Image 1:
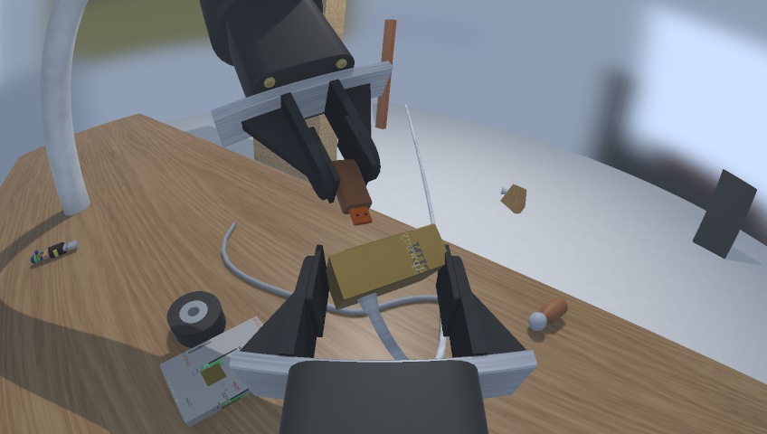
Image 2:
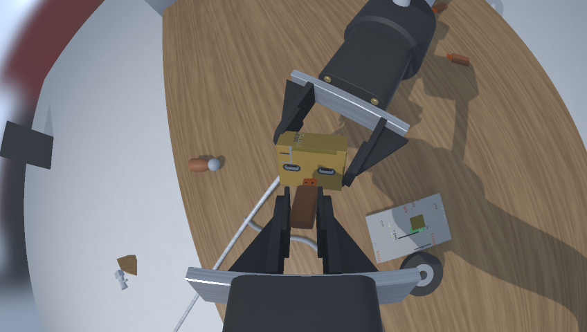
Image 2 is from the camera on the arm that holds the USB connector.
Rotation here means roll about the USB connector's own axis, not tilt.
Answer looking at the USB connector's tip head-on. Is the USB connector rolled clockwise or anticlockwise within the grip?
clockwise
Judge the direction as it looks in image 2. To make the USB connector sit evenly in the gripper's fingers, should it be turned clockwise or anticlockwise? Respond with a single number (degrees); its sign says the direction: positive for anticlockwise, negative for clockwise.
-12
